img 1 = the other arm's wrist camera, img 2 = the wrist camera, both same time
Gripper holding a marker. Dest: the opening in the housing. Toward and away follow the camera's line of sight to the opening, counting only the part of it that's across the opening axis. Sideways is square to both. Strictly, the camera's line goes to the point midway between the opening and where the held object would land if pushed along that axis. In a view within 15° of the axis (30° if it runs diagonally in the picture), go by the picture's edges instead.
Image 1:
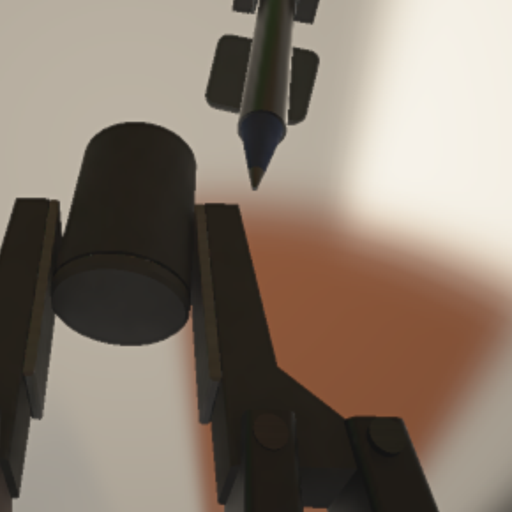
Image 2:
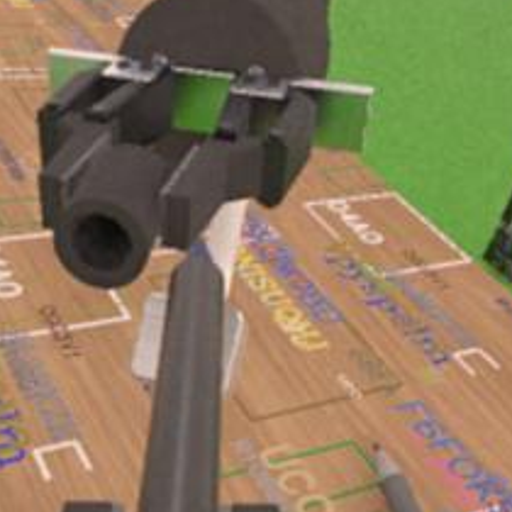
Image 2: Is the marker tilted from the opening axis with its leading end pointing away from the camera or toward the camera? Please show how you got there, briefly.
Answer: Leading end at [200, 239]
50 mm back along its center line: [191, 349]
If it were straight, that would be at [158, 357]
The difference has a component of 20.0 px toward the camera
At about 4.27 px/mm, that's 20.0 / 4.27 = 4.7 mm
Its tail end leans asin(4.7 / 50) = 5° that way, so its leading end points away from the camera
Answer: away
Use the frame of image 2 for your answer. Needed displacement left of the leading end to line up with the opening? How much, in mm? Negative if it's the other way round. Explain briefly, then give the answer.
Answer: Leading end at [200, 239], opening at [99, 246]
Gap along the axis ≈ 2.4 mm
Pushed straight in, it lands at [202, 235]
Its miss has a component of 88.5 px right
Scale that way ≈ 4.15 px/mm
Offset = 88.5 / 4.15 = 21.3 mm
Answer: +21.3
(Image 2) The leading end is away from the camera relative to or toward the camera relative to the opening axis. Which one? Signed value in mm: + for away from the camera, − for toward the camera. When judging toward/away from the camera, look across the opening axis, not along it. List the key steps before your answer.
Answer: Leading end at [200, 239], opening at [99, 246]
Gap along the axis ≈ 2.4 mm
Pushed straight in, it lands at [202, 235]
Its miss has a component of 56.3 px toward the camera
Scale that way ≈ 3.64 px/mm
Offset = 56.3 / 3.64 = 15.5 mm
Answer: -15.5
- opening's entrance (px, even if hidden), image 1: [139, 165]
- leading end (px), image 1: [254, 189]
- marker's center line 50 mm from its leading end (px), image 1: [268, 73]
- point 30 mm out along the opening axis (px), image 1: [151, 84]
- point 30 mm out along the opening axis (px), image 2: [65, 308]
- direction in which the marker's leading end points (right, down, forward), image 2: [0.04, -0.63, 0.78]
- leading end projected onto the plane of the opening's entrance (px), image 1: [254, 196]
